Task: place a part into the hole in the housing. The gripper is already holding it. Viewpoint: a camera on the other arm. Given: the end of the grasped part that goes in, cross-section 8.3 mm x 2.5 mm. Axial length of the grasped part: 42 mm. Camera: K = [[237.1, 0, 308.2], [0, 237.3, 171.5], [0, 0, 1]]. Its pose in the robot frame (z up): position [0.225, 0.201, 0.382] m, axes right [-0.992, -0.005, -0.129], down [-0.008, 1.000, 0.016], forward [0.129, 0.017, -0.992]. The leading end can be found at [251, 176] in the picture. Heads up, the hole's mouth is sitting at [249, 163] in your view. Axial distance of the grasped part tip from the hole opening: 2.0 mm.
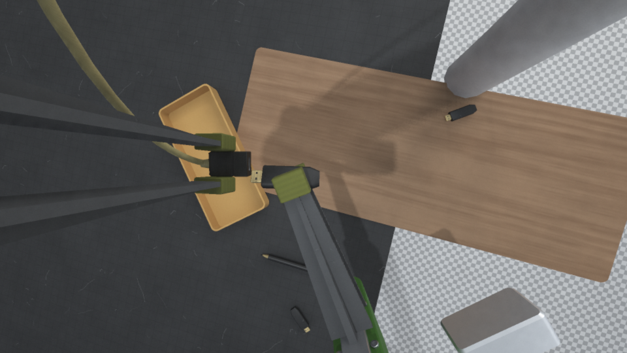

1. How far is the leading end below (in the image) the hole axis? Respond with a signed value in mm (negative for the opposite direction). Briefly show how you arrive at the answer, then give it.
Leading end at [251, 176], hole at [249, 163]
Gap along the axis ≈ 2.0 mm
Pushed straight in, it lands at [248, 176]
Its miss has a component of 12.4 px toward the bottom of the picture
Scale that way ≈ 1.62 px/mm
Offset = 12.4 / 1.62 = 7.7 mm
So: +7.7

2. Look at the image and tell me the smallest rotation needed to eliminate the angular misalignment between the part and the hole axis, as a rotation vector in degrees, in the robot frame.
[0, 0, 2]

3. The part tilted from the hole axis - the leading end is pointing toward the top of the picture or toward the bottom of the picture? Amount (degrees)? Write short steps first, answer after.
Leading end at [251, 176]
30 mm back along its center line: [300, 178]
If it were straight, that would be at [300, 176]
The difference has a component of 1.5 px toward the bottom of the picture
At about 1.65 px/mm, that's 1.5 / 1.65 = 0.9 mm
Its tail end leans asin(0.9 / 30) = 2° that way, so its leading end points toward the top of the picture
So: up, 2 degrees

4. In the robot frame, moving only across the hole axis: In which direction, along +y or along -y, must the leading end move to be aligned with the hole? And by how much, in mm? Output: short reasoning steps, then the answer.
Move toward the bottom of the picture ≈ -7.6 mm, along [0.00, 1.00, 0.01]
Move to the far side ≈ 2.1 mm, along [0.10, 0.01, -1.00]
y: -7.6 × 1.0 + 2.1 × 0.01 = -7.6 mm
So: -y, 7.6 mm

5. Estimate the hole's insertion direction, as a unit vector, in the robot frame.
[1.00, 0.00, 0.10]

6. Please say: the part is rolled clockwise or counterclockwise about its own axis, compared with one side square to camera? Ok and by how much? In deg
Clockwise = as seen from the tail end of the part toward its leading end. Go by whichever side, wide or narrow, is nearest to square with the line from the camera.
Unclear from this view: probably between 29 degrees clockwise and 6 degrees counterclockwise. I'd look again from closer, or from another side.

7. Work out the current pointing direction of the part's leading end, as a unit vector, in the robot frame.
[0.99, -0.03, 0.10]
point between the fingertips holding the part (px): [288, 170]
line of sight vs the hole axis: 74 degrees
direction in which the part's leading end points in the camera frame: [-1.00, -0.04, 0.03]
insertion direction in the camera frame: [-1.00, -0.01, 0.03]
